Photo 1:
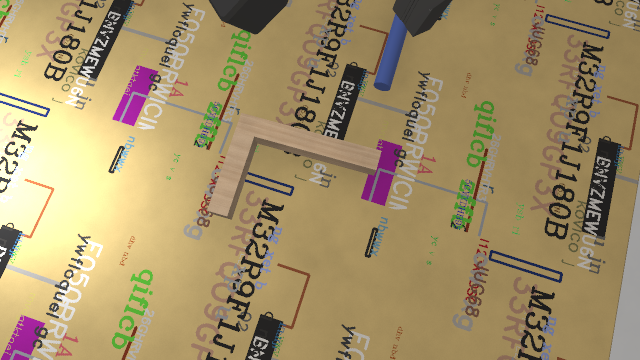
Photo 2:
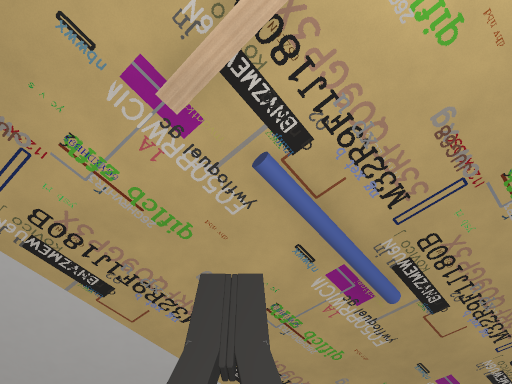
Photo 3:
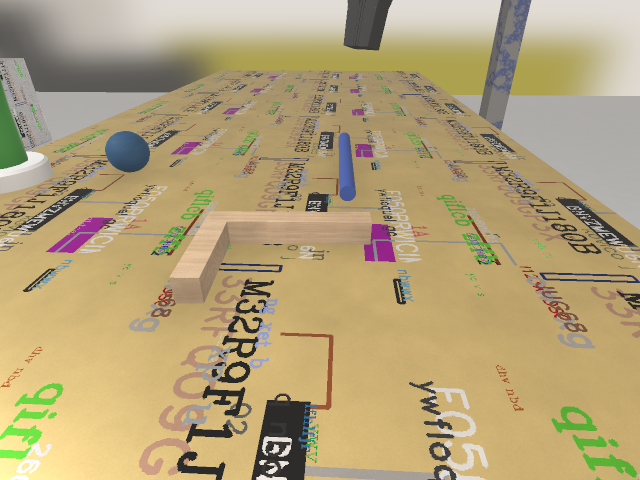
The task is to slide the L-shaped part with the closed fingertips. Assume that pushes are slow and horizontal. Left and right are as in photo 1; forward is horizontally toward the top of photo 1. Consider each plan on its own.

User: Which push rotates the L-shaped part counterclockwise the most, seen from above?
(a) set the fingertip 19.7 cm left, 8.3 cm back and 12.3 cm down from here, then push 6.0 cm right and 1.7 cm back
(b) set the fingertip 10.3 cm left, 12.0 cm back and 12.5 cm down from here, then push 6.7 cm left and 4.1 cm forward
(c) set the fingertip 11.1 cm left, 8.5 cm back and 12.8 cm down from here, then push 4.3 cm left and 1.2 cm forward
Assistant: (a)

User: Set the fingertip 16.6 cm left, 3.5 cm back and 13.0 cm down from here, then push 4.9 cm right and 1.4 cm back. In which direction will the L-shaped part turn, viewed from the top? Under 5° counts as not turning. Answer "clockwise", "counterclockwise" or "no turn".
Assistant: no turn

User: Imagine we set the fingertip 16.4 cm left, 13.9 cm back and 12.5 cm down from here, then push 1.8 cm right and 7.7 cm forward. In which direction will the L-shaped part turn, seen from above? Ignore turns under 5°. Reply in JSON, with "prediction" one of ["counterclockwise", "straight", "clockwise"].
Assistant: {"prediction": "clockwise"}

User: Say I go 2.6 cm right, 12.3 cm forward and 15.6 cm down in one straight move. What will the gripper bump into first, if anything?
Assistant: The rod

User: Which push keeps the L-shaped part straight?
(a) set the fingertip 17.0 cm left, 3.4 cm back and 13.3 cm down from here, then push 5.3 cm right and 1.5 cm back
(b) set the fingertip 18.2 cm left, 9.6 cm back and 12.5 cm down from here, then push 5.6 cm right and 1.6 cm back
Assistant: (a)

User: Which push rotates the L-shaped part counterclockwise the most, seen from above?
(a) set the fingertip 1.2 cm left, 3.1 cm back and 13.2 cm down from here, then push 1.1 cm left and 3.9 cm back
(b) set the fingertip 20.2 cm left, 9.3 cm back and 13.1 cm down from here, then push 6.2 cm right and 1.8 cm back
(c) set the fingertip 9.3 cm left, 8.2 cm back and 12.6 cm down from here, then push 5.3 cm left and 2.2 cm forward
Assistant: (b)
